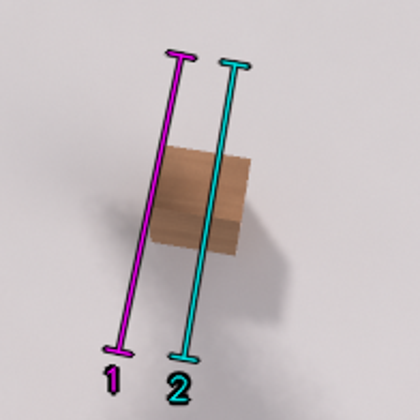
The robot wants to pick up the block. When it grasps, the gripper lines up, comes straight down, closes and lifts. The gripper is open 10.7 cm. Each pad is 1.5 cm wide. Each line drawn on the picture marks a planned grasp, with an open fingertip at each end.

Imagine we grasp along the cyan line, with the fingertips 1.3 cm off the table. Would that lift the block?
Yes.
